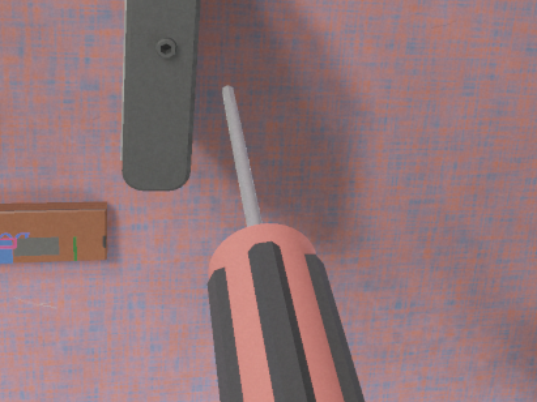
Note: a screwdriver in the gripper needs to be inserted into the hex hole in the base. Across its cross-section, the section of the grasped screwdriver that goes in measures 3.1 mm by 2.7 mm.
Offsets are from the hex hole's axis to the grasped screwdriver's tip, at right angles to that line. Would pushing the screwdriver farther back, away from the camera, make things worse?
Yes
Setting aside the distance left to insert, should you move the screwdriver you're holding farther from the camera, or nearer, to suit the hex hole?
Nearer
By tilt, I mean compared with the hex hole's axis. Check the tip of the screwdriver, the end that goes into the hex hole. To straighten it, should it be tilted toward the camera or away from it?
Away from it
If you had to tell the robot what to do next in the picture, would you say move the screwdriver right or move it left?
I'd say move it left.
